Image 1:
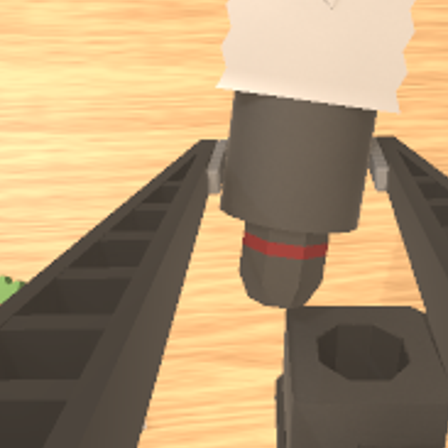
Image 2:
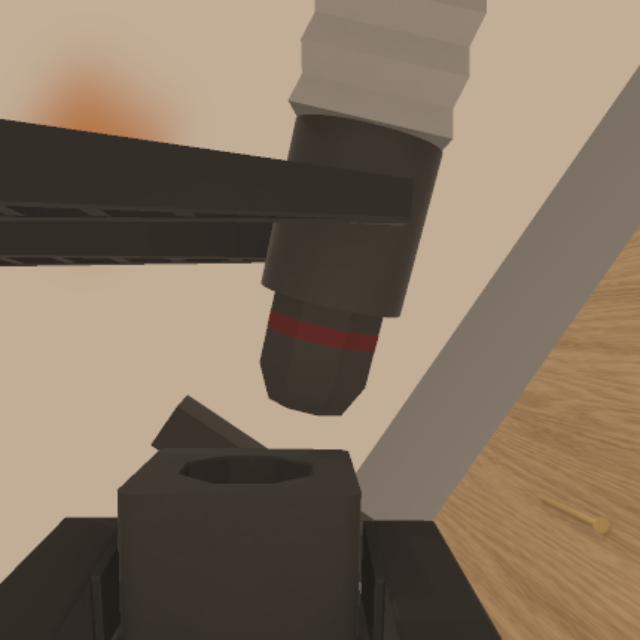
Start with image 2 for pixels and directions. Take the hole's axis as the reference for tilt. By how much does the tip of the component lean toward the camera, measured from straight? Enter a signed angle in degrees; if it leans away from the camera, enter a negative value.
-7°
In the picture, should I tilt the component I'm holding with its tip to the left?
No
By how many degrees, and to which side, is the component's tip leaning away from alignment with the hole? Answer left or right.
12 degrees, left
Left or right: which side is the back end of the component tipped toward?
Right
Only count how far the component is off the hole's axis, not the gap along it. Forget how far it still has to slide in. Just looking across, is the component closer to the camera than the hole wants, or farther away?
farther away
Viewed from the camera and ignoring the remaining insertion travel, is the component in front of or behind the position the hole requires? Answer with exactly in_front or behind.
behind
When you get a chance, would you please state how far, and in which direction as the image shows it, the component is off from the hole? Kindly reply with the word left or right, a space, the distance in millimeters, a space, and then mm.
right 8.1 mm
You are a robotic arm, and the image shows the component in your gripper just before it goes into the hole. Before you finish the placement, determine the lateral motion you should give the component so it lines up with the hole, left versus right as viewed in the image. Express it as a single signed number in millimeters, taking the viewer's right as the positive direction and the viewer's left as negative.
-8.1 mm
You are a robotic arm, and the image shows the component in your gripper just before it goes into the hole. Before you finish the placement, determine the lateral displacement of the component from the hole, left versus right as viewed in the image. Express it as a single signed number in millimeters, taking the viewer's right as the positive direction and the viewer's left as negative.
+8.1 mm
